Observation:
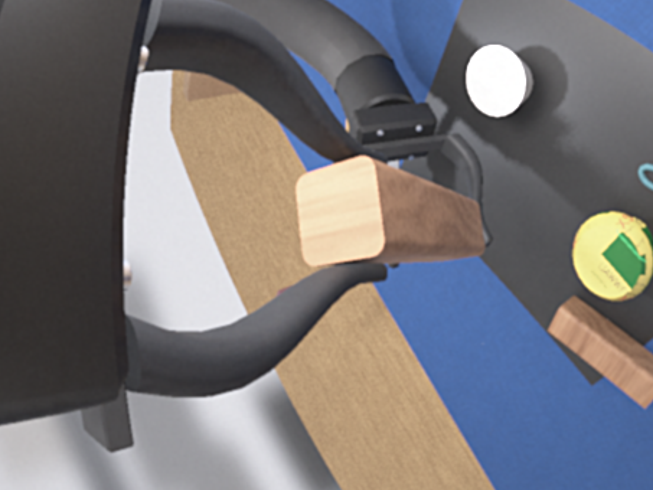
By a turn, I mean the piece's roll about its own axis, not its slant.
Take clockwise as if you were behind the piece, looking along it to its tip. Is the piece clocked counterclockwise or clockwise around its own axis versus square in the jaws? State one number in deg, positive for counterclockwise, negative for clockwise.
8
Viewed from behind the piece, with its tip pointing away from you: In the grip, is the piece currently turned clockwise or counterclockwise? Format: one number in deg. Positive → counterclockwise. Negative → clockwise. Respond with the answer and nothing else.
8
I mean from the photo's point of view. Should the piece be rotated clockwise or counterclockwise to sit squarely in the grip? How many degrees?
clockwise, 8°
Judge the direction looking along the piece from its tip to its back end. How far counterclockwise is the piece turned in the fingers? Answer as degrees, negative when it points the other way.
-8
